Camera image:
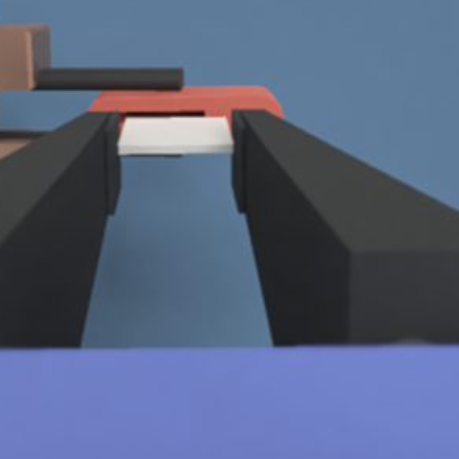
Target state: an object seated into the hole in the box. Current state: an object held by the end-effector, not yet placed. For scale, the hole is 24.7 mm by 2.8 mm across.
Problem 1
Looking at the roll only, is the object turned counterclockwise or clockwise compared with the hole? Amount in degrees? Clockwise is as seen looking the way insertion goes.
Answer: 0 deg
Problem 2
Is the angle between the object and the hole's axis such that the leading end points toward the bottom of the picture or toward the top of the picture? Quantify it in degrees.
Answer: 0 deg
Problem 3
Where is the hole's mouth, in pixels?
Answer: [156, 116]
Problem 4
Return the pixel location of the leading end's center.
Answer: [175, 121]
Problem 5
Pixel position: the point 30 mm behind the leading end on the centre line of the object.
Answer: [175, 147]
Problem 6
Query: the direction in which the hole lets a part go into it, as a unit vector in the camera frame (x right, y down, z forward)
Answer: [0.02, -0.22, 0.98]
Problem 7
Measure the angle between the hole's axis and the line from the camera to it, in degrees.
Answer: 10 deg
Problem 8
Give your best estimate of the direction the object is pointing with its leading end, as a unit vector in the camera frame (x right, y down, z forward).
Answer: [0.02, -0.22, 0.98]
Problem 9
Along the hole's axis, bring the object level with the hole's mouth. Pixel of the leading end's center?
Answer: [175, 116]
